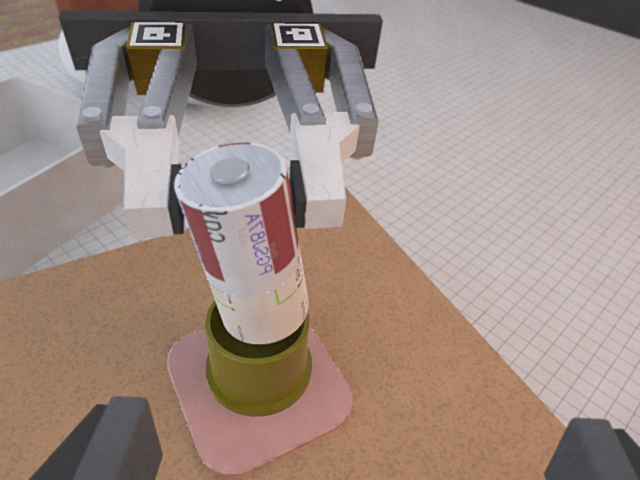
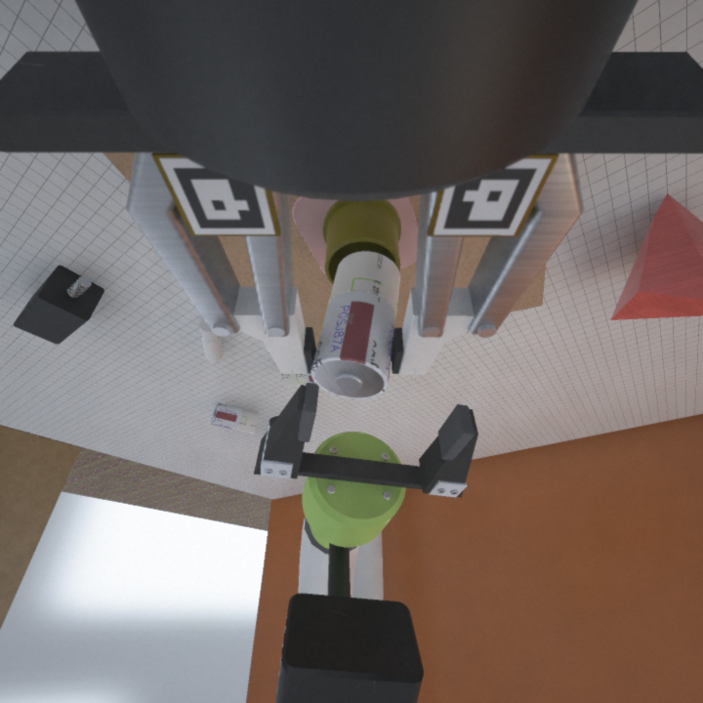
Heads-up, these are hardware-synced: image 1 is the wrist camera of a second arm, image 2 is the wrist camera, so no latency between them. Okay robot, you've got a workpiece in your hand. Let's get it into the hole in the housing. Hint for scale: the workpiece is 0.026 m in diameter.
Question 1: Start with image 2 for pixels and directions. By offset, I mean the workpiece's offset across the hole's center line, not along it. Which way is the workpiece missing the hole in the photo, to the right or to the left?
It's missing it to the right.
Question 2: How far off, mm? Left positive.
-2.4 mm
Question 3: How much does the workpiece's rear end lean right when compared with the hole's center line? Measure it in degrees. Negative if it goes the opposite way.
-8
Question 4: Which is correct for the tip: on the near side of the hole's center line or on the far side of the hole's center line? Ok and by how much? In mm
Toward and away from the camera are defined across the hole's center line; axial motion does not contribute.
near side, 0.2 mm
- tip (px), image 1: [265, 308]
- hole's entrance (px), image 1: [257, 318]
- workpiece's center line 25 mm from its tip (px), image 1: [250, 249]
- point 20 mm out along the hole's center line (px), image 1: [256, 273]
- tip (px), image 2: [368, 276]
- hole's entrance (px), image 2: [362, 269]
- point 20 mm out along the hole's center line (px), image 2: [363, 305]
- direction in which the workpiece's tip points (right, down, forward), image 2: [0.15, -0.81, 0.57]
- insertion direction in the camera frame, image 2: [0.01, -0.82, 0.57]
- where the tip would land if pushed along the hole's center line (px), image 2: [368, 269]
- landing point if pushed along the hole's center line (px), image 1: [265, 317]
